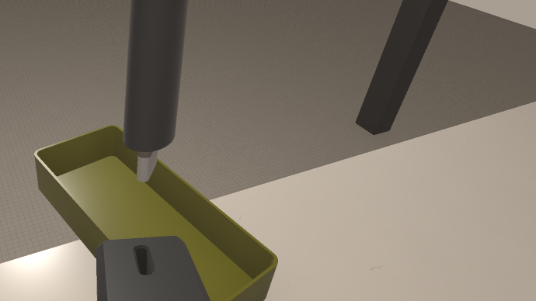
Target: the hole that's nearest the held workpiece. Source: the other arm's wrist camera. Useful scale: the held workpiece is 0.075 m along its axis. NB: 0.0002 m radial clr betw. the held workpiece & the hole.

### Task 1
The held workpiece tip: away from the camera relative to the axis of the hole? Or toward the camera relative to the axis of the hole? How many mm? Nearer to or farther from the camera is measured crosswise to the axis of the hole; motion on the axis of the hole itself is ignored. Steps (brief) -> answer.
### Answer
Tip at (146, 171), hole at (143, 259)
Gap along the axis ≈ 23.5 mm
Pushed straight in, it lands at (145, 265)
Its miss has a component of 6.4 px toward the camera
Scale that way ≈ 2.28 px/mm
Offset = 6.4 / 2.28 = 2.8 mm
Answer: Toward, 2.8 mm
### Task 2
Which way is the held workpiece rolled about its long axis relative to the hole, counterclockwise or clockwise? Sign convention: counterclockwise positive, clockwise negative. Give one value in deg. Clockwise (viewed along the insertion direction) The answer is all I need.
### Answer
-19
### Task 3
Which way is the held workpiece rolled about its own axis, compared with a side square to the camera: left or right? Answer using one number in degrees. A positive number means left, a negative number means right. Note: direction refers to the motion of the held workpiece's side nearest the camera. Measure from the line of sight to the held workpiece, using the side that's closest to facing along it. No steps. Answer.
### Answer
10
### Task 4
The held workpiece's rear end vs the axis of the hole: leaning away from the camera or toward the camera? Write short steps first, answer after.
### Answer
If it were straight, the held workpiece would be seen about 70° from end-on
It's seen about 66° from end-on
Its rear end leans 70 - 66 = 4° toward the camera, so its tip points away from the camera
Answer: Toward
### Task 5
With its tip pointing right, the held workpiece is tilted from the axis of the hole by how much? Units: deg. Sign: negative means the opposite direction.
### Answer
-3
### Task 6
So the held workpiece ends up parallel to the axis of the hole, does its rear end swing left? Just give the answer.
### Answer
Yes
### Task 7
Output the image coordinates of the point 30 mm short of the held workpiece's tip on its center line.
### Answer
(157, 32)
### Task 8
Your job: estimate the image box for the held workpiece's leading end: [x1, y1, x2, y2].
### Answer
[135, 161, 156, 182]
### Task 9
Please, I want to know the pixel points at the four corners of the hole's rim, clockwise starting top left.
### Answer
(134, 246), (146, 246), (153, 272), (140, 273)
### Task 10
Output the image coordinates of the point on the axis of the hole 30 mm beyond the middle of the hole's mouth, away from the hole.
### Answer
(145, 139)
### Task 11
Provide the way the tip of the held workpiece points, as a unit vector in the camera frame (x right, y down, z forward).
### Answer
[-0.09, 0.94, 0.33]
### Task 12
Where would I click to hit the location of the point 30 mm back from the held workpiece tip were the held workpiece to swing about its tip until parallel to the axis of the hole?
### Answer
(149, 30)
